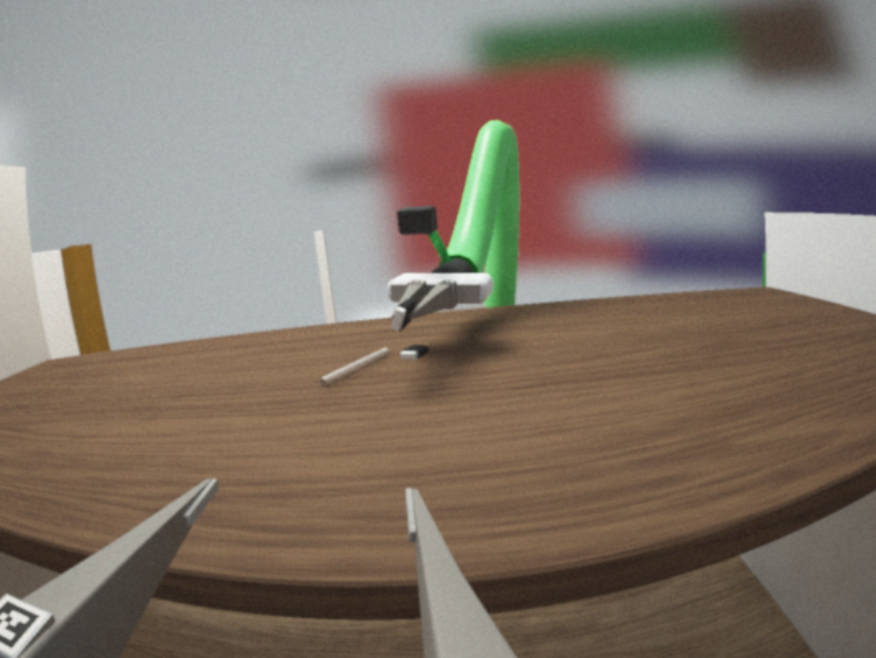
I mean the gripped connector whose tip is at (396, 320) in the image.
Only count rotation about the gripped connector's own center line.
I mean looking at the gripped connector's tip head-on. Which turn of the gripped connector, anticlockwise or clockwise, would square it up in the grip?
anticlockwise
